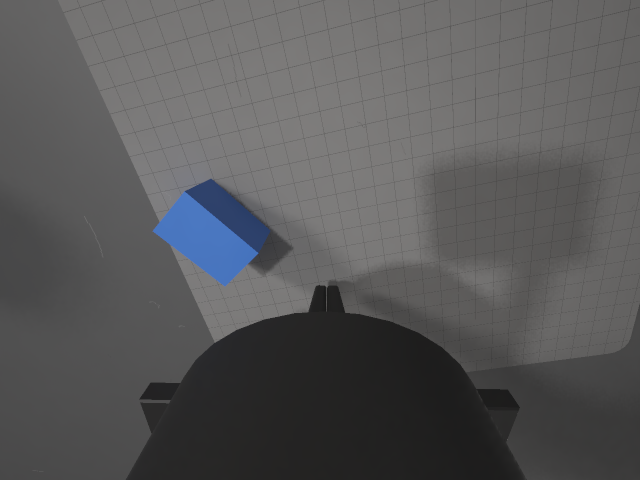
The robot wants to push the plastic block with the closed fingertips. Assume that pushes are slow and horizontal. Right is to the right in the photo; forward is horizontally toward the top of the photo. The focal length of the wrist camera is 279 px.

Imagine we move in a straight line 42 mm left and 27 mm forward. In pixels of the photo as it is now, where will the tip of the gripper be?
(234, 238)

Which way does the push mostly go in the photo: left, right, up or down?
left

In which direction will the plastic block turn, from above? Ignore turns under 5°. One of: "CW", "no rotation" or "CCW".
no rotation
